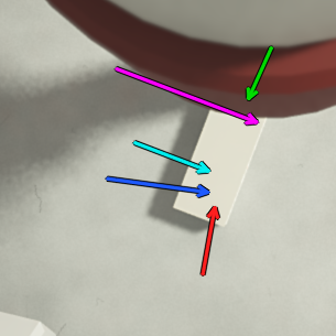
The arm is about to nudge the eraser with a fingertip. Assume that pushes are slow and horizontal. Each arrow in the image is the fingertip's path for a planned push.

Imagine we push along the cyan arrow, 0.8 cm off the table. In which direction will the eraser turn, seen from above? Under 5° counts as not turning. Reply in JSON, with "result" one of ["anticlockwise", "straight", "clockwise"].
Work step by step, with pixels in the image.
The push goes from [135, 142] to [208, 170].
In the image, it goes mostly right.
The center of mass is at [224, 153].
The push's line passes below the center of mass.
Pushing right, below the center of mass, turns it counterclockwise.
Answer: {"result": "anticlockwise"}
